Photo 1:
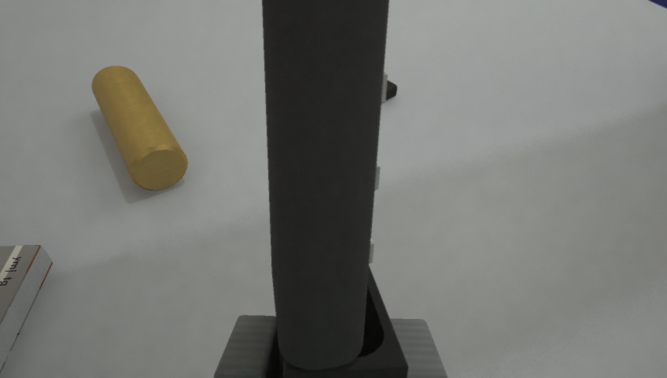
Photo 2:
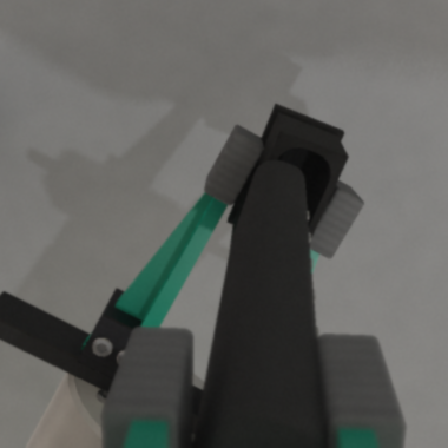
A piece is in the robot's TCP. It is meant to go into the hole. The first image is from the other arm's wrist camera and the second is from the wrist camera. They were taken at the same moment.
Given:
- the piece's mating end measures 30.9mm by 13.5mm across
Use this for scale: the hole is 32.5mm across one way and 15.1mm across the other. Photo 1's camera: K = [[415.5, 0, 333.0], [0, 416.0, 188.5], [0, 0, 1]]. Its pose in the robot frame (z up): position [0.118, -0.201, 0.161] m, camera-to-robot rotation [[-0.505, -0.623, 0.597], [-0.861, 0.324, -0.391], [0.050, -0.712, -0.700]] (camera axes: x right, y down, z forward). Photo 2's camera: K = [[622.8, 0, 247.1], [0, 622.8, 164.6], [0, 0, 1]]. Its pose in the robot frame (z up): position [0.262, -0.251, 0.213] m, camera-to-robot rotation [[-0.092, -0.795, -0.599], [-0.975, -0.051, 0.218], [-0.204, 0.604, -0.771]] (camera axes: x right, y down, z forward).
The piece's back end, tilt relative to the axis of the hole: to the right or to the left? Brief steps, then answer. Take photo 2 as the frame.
Tip at (267,213)
50 mm back along its center line: (259,318)
If it were straight, that would be at (269,306)
The difference has a component of 10.9 px to the left
At about 5.3 px/mm, that's 10.9 / 5.3 = 2.1 mm
Its back end leans asin(2.1 / 50) = 2° that way, so its tip points to the right
So: Left
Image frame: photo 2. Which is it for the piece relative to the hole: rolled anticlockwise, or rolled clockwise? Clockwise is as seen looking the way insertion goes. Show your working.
Across its tip, its midline runs from (246,207) to (287,220)
Matched to the hole, that would run from (247,205) to (287,221)
So it's rolled about 4° anticlockwise
So: Anticlockwise
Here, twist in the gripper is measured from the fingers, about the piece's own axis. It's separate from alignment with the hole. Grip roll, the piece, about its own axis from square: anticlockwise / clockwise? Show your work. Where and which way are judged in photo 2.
Across its tip, its midline runs from (246,207) to (287,220)
Square in the fingers, that would run from (245,212) to (289,214)
So it's rolled about 16° clockwise
So: Clockwise
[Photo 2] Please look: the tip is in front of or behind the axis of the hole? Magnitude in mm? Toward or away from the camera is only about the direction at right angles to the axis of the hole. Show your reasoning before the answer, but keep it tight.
Photo 2: tip at (267,213), hole at (287,205)
Photo 1: tip at (312,305), hole at (333,297)
Let g be the gap along the axis, d the offset away from photo 2's camera, and s the offset to the right in photo 2
s ≈ -5.6 mm
In photo 2 it looks 1.4 mm out along the axis: 0.34 g + 0.94 d + 0.05 s = 1.4
In photo 1 it looks -1.6 mm out along the axis: 0.82 g - 0.47 d + 0.32 s = -1.6
Solving: g = 1.0 mm, d = 1.4 mm
So: Behind, 1.4 mm
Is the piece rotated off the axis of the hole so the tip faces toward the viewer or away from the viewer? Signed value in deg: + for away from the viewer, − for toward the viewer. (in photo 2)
-3
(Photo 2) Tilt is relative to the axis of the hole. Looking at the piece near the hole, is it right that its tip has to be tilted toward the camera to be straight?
No
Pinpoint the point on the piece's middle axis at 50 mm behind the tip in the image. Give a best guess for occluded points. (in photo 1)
(315,6)
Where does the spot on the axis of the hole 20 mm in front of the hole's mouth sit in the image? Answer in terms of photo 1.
(337,201)
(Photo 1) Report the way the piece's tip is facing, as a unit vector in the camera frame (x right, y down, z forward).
[-0.03, 0.91, 0.41]
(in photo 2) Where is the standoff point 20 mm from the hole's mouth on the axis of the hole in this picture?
(291,234)
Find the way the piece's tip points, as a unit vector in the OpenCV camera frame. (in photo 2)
[0.06, -0.32, 0.94]
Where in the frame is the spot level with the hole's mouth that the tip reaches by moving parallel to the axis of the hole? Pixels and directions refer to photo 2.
(267,212)
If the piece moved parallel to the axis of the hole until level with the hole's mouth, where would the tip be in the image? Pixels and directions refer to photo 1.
(312,310)
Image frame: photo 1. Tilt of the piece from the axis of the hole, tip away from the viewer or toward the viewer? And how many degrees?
Away, 4°
